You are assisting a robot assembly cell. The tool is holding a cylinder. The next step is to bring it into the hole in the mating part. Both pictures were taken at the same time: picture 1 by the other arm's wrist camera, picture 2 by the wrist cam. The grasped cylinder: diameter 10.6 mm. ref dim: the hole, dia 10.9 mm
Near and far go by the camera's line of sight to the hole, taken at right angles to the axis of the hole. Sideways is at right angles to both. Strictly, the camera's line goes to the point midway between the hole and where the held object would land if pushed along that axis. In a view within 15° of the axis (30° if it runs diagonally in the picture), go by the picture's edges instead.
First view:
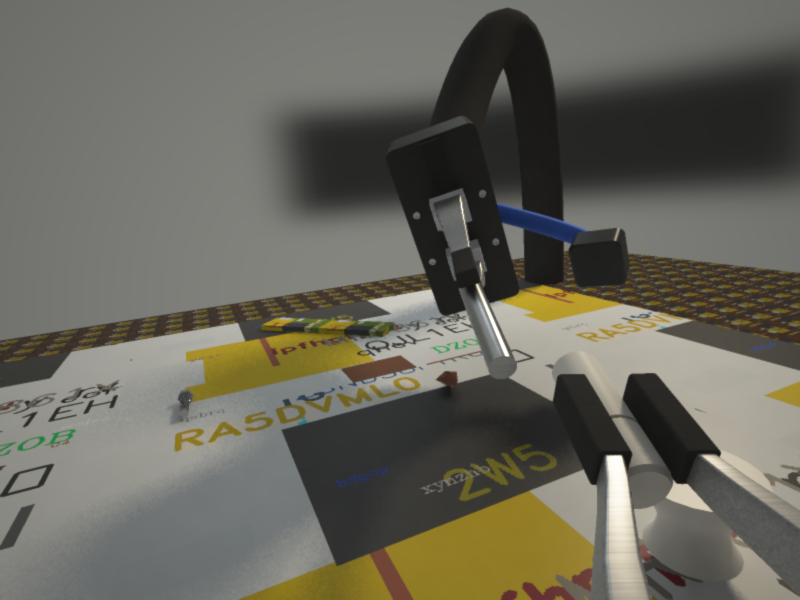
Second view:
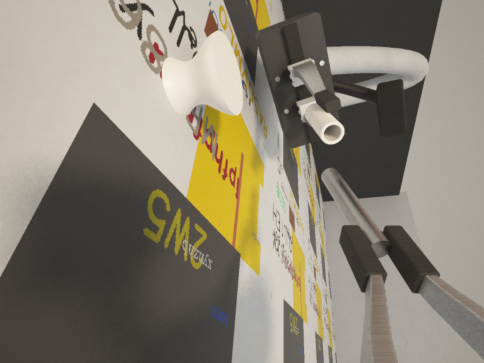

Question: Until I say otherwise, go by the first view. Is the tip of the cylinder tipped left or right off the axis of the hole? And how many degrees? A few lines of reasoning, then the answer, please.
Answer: Tip at (502, 367)
50 mm back along its center line: (475, 300)
If it were straight, that would be at (481, 303)
The difference has a component of 4.0 px left
At about 2.21 px/mm, that's 4.0 / 2.21 = 1.8 mm
Its back end leans asin(1.8 / 50) = 2° that way, so its tip points right
So: right, 2°
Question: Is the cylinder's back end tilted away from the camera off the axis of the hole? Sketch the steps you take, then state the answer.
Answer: Tip at (502, 367)
50 mm back along its center line: (475, 300)
If it were straight, that would be at (481, 303)
The difference has a component of 5.8 px toward the camera
At about 1.92 px/mm, that's 5.8 / 1.92 = 3.0 mm
Its back end leans asin(3.0 / 50) = 3° that way, so its tip points away from the camera
So: no
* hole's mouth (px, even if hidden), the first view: (574, 369)
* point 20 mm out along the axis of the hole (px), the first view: (556, 337)
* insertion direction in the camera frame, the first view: [0.00, 0.46, -0.89]
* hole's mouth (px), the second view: (332, 133)
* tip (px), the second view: (329, 175)
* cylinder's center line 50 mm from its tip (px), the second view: (366, 229)
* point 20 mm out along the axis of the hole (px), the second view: (343, 145)
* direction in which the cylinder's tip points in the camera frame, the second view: [-0.08, -0.52, 0.85]
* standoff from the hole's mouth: 15.1 mm
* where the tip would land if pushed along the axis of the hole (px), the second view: (323, 164)
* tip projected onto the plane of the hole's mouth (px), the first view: (511, 394)
